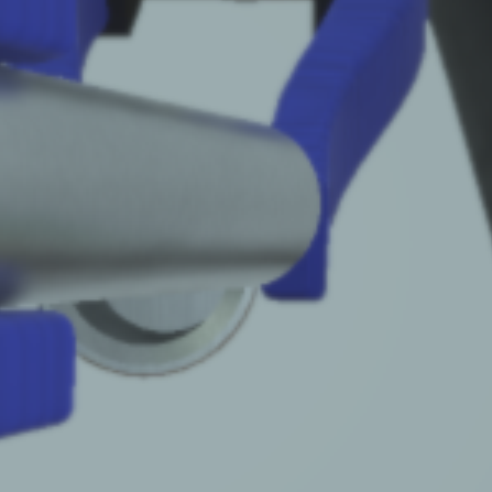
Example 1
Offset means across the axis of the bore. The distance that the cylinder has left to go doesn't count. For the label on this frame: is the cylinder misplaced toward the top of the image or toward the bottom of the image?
Top
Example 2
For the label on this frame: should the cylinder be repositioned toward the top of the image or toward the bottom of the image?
Bottom
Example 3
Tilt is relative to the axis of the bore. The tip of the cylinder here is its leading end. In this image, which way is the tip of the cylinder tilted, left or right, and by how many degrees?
Right, 16 degrees
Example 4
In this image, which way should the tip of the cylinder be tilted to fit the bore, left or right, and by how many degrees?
Left, 16 degrees
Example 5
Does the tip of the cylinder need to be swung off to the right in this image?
No.
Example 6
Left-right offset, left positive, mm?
-10 mm
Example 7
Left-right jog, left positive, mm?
10 mm
